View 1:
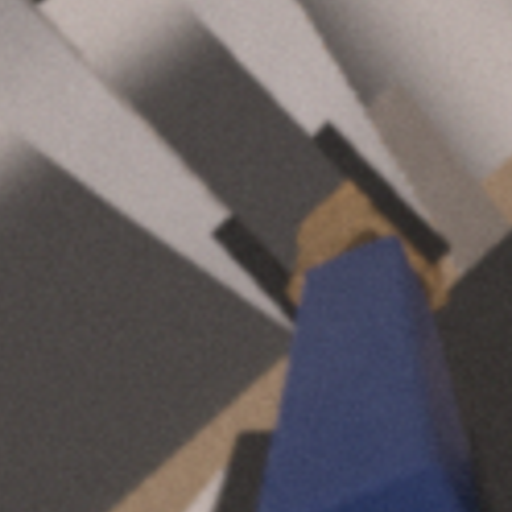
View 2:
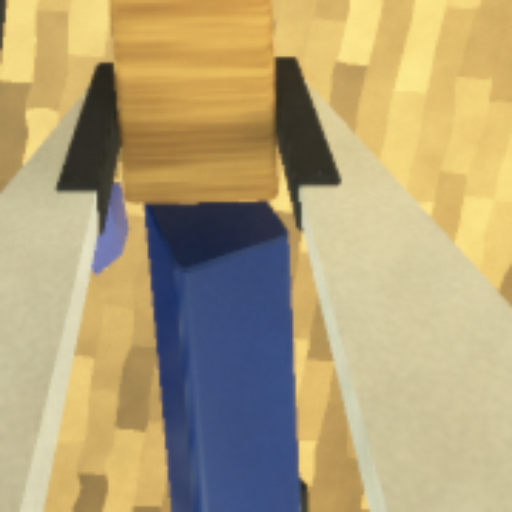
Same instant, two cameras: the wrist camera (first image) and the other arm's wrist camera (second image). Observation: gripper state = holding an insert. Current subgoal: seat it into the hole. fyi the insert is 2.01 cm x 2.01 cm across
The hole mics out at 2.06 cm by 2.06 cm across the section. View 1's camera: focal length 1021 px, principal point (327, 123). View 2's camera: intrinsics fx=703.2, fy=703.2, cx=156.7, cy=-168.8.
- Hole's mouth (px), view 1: (367, 294)
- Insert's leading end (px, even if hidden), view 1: (369, 298)
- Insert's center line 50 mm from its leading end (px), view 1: (373, 394)
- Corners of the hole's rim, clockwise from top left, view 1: (296, 292), (369, 223), (440, 296), (366, 363)
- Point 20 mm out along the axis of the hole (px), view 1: (367, 324)
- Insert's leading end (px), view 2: (212, 211)
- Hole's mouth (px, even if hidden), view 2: (199, 154)
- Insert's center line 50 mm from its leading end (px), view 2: (228, 446)
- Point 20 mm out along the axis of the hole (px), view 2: (205, 256)
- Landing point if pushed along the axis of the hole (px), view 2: (209, 158)
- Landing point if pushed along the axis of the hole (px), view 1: (369, 284)
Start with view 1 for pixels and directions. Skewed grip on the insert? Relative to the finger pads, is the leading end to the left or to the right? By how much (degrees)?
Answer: Left, 1°
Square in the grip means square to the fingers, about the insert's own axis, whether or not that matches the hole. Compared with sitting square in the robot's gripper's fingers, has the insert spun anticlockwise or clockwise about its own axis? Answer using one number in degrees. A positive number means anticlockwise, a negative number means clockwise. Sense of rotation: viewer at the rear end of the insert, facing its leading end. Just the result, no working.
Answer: 21
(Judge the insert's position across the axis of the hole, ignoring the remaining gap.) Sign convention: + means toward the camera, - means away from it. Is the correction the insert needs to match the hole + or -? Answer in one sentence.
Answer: The correction is -.
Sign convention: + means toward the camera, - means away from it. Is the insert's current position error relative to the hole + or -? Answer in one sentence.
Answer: The error is +.
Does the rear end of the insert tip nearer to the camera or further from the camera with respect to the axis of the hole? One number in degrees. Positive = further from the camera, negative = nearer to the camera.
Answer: 0
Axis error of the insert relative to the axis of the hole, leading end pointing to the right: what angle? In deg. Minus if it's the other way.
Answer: -1
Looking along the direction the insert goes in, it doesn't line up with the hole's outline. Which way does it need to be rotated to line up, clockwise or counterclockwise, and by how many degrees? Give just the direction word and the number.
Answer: counterclockwise 21
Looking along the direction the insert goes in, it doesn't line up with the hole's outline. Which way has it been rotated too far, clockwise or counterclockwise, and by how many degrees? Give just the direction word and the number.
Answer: clockwise 21
